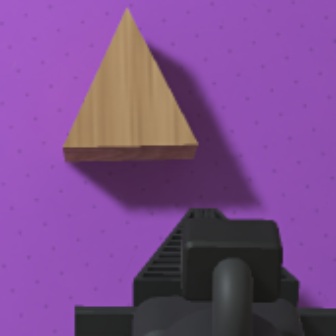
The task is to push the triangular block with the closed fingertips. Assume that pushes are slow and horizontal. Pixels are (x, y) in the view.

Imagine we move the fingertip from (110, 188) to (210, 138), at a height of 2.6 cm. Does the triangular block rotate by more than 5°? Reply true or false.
true
